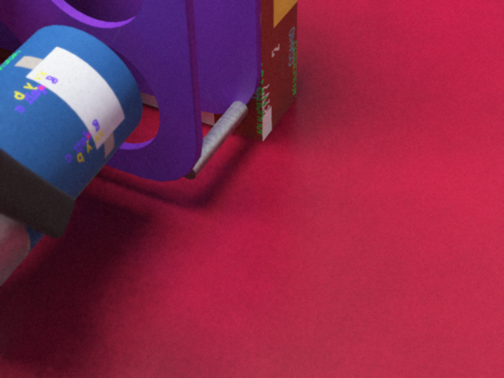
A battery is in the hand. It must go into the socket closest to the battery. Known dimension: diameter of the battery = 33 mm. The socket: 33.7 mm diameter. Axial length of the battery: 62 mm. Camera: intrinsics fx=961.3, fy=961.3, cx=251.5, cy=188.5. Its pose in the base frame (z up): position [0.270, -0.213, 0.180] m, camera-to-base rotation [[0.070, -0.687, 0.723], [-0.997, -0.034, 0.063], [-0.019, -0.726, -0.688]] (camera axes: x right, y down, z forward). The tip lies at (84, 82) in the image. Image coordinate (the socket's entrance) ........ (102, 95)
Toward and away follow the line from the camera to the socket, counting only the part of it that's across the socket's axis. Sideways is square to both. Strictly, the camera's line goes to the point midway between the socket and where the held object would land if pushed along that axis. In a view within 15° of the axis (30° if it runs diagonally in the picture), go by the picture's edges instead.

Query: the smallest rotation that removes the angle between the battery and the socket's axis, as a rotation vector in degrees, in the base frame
[1, 2, -1]
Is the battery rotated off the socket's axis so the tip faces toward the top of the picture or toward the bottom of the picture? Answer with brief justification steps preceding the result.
Tip at (84, 82)
20 mm back along its center line: (36, 132)
If it were straight, that would be at (35, 130)
The difference has a component of 3.1 px toward the bottom of the picture
At about 4.44 px/mm, that's 3.1 / 4.44 = 0.7 mm
Its tail end leans asin(0.7 / 20) = 2° that way, so its tip points toward the top of the picture
=> up
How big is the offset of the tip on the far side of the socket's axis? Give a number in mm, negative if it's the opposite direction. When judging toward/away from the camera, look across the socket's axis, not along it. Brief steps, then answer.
Tip at (84, 82), socket at (102, 95)
Gap along the axis ≈ 5.5 mm
Pushed straight in, it lands at (97, 70)
Its miss has a component of 14.1 px nearer to the camera
Scale that way ≈ 2.5 px/mm
Offset = 14.1 / 2.5 = 5.6 mm
=> -5.6
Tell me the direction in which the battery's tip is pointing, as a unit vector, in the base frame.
[0.92, -0.38, 0.03]
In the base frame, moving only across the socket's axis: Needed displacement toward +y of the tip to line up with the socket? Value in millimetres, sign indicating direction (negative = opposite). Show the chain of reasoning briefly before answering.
Move toward the bottom of the picture ≈ 5.2 mm, along [-0.30, -0.70, -0.65]
Move further from the camera ≈ 5.6 mm, along [0.26, 0.60, -0.76]
y: 5.2 × -0.7 + 5.6 × 0.6 = -0.3 mm
=> -0.3
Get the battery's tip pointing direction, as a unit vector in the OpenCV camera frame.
[0.44, -0.64, 0.62]
